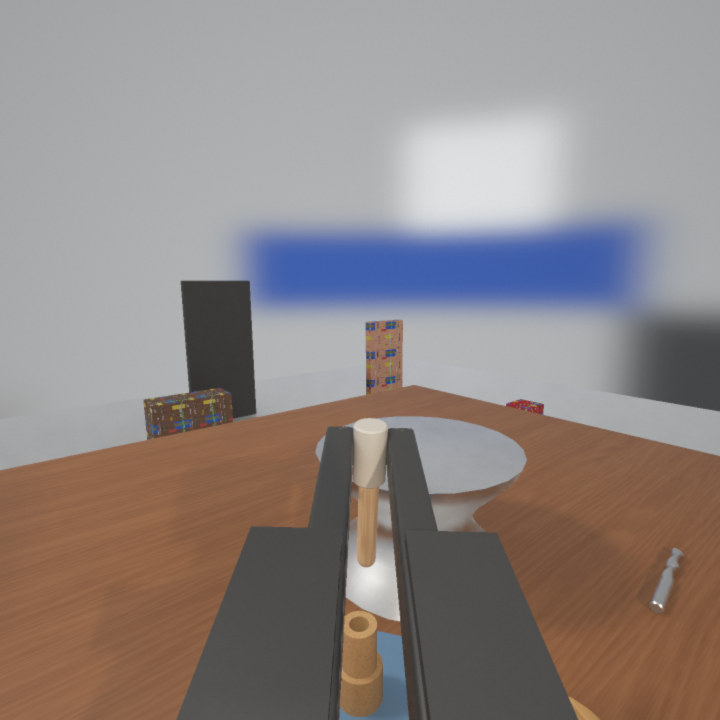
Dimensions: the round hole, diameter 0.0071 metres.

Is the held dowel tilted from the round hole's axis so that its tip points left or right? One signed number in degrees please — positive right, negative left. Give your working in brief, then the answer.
Tip at [366, 564]
50 mm back along its center line: [370, 438]
If it were straight, that would be at [365, 431]
The difference has a component of 4.8 px right
At about 3.01 px/mm, that's 4.8 / 3.01 = 1.6 mm
Its tail end leans asin(1.6 / 50) = 2° that way, so its tip points left
Final answer: -2
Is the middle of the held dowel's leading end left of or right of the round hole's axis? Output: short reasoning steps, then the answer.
Tip at [366, 564], round hole at [359, 624]
Gap along the axis ≈ 18.0 mm
Pushed straight in, it lands at [366, 609]
Its miss has a component of 7.4 px right
Scale that way ≈ 2.79 px/mm
Offset = 7.4 / 2.79 = 2.7 mm
Final answer: right
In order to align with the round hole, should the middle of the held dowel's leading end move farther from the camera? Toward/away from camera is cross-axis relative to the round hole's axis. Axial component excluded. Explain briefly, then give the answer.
Tip at [366, 564], round hole at [359, 624]
Gap along the axis ≈ 18.0 mm
Pushed straight in, it lands at [366, 609]
Its miss has a component of 14.8 px farther from the camera
Scale that way ≈ 2.1 px/mm
Offset = 14.8 / 2.1 = 7.0 mm
Final answer: no
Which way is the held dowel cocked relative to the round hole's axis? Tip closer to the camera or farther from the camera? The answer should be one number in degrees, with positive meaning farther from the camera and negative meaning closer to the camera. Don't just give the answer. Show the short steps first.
If it were straight, the held dowel would be seen about 55° from end-on
It's seen about 48° from end-on
Its tail end leans 55 - 48 = 7° closer to the camera, so its tip points farther from the camera
Final answer: 7
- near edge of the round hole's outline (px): [359, 632]
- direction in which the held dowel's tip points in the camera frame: [-0.02, 0.96, 0.29]
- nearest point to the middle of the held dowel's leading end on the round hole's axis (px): [358, 577]
